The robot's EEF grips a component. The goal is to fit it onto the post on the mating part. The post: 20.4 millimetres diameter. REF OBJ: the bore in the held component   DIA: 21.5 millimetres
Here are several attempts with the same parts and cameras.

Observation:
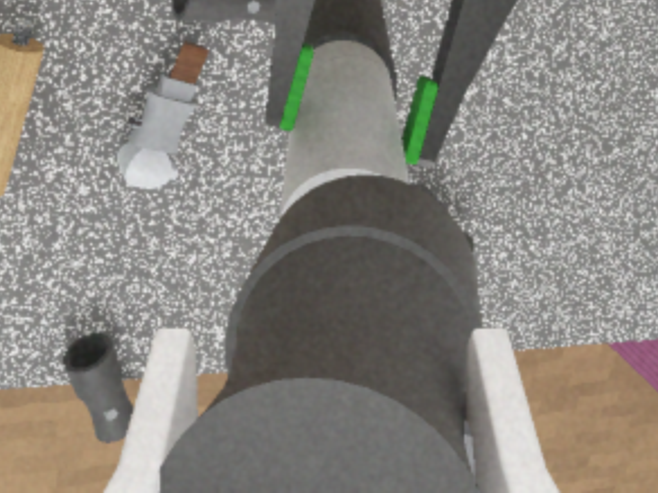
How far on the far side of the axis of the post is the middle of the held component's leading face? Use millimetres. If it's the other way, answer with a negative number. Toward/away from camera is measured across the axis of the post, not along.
-4

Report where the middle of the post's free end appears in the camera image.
(348, 234)

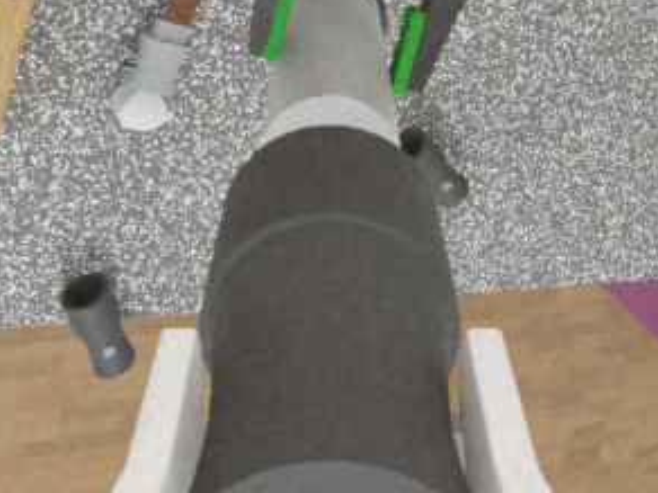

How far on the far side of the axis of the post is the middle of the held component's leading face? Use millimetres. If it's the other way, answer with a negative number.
0

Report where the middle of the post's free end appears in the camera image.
(330, 163)

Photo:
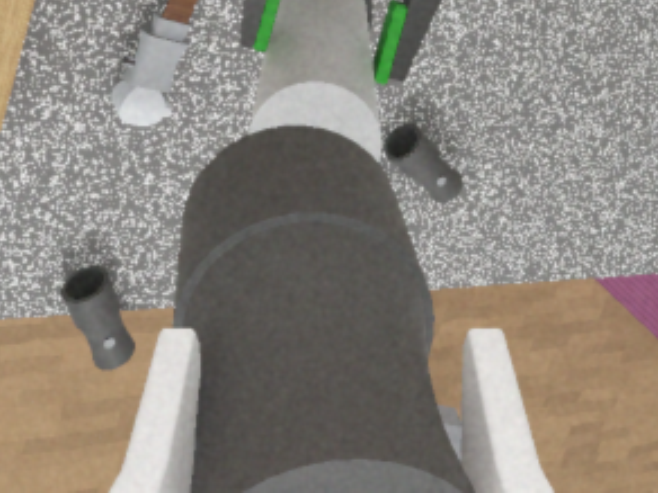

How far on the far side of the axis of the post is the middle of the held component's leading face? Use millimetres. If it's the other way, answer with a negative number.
-2

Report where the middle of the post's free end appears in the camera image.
(314, 145)

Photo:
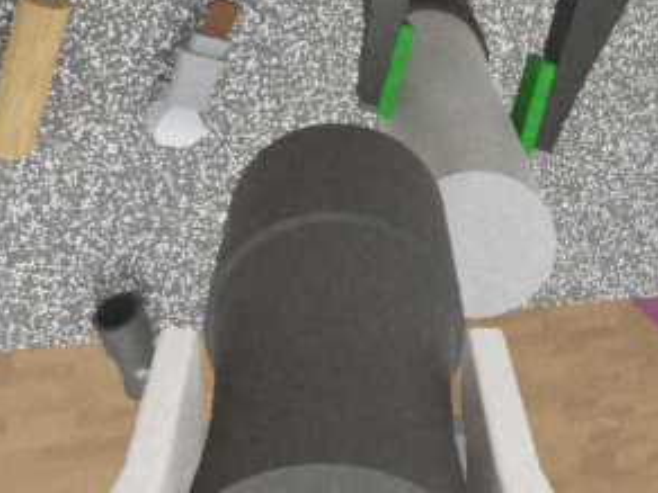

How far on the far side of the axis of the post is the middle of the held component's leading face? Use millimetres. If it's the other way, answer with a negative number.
-6

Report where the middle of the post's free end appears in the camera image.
(474, 246)

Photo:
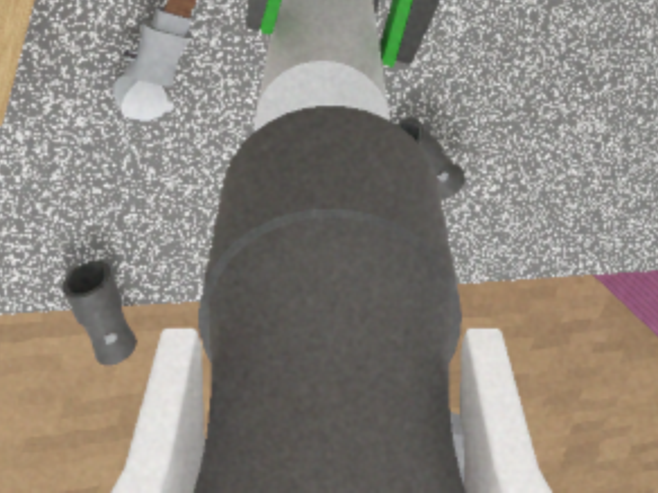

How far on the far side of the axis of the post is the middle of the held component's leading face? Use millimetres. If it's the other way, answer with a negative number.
-2

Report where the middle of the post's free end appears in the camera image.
(322, 125)

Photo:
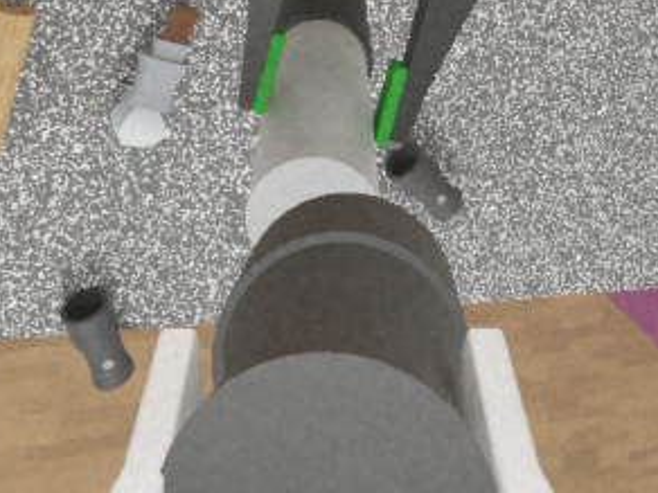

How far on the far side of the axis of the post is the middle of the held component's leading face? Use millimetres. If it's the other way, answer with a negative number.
-3

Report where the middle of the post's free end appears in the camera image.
(313, 220)

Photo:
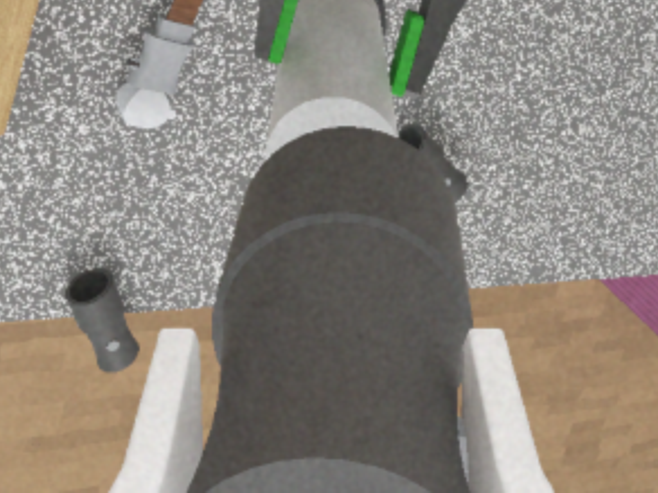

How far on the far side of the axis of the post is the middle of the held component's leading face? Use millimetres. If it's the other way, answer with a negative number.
-3

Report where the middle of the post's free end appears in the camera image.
(333, 161)

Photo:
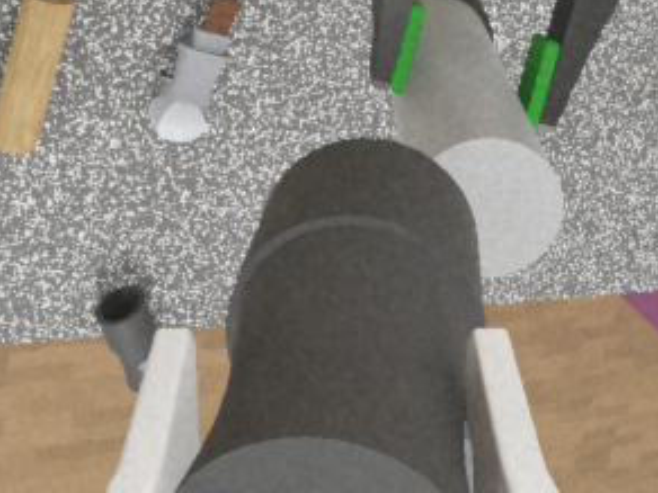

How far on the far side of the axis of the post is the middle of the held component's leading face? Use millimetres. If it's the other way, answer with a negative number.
-3

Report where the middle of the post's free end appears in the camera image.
(486, 209)
